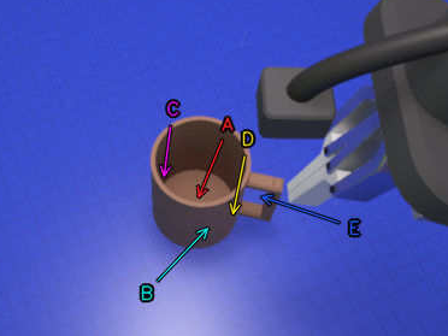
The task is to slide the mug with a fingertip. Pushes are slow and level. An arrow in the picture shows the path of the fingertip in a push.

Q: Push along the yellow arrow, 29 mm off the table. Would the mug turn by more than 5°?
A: Yes.

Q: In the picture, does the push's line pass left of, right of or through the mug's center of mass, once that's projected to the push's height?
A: Right of it

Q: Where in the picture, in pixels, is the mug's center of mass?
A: (204, 190)

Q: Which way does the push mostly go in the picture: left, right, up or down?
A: down

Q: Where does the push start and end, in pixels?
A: From (244, 155) to (233, 213)
